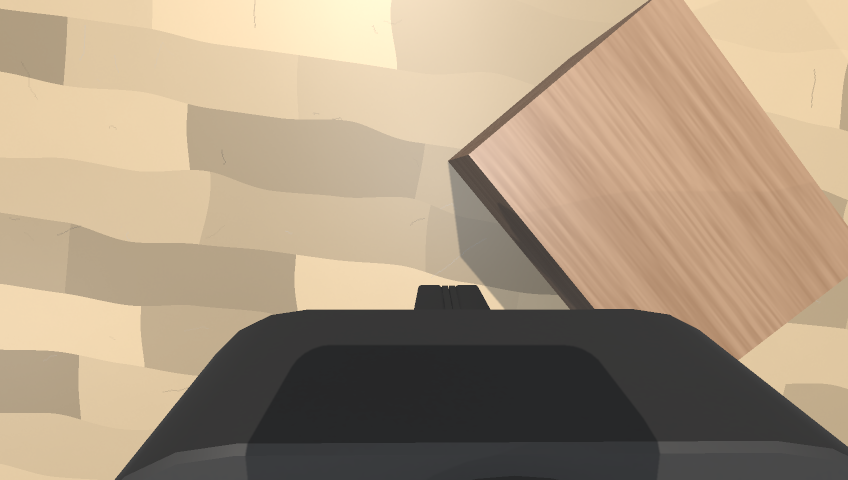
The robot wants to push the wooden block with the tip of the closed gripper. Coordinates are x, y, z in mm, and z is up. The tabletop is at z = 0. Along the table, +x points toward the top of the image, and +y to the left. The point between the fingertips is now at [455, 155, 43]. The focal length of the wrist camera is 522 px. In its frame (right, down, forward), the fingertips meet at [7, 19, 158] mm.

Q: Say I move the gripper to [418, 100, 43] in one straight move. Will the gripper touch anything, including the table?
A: No.
